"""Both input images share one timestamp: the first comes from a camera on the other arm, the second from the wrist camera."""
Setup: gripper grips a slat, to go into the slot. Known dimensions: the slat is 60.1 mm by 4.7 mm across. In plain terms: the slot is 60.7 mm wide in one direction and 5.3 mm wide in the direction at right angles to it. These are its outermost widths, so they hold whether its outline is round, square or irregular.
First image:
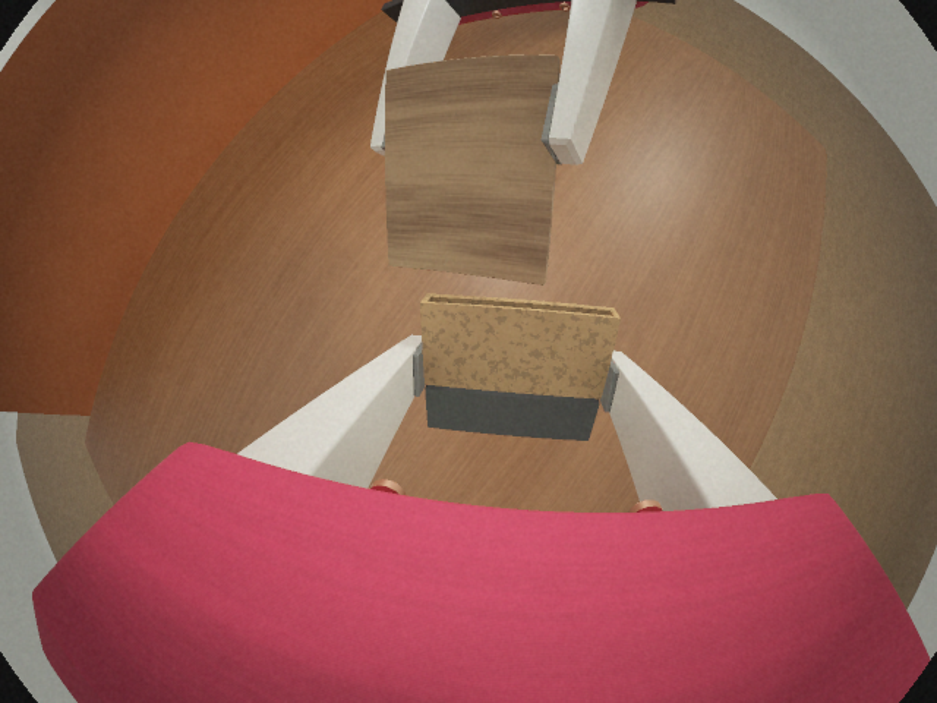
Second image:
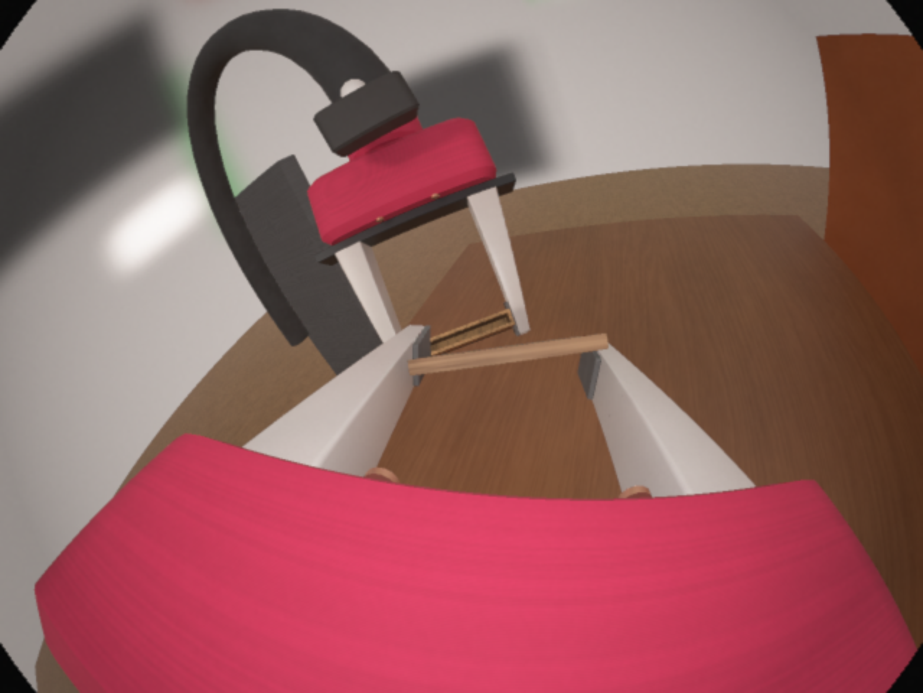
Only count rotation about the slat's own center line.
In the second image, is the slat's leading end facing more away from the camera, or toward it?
away

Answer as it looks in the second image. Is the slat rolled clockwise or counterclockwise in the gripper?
counterclockwise

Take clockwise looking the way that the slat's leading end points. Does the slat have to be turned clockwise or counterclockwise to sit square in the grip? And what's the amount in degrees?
clockwise, 12°
